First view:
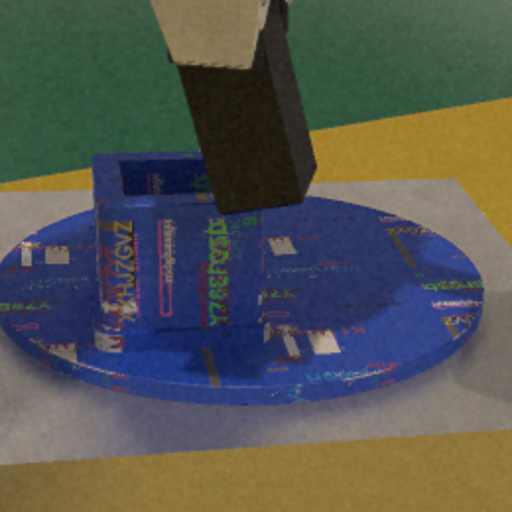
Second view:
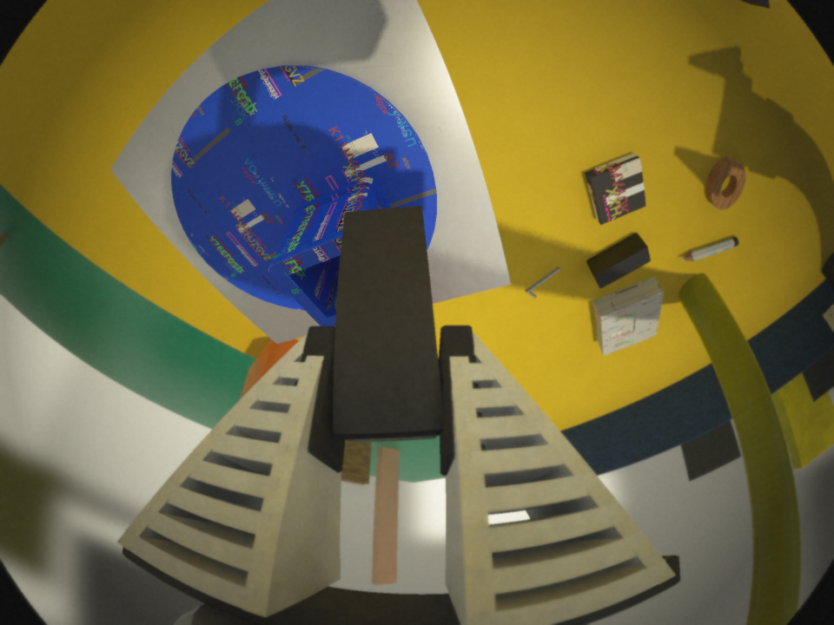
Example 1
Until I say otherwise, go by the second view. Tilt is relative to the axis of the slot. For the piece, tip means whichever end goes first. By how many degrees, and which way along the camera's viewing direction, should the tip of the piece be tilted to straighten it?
12.2° away from the camera
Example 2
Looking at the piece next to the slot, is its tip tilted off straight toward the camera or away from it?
Its tip is tilted off toward the camera.
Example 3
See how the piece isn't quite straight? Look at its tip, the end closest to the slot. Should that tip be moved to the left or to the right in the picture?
Right
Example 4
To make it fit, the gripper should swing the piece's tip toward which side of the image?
Right
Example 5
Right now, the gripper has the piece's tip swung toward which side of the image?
Left
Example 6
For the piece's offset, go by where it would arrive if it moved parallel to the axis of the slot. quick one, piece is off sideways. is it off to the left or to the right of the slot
to the right
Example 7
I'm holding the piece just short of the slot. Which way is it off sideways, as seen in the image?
Right.
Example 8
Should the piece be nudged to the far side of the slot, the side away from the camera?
Yes
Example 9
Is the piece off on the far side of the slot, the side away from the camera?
No
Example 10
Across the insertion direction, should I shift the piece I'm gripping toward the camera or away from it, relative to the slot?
I should shift it away from the camera.
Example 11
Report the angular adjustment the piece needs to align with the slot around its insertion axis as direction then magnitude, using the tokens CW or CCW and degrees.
CCW 20.3
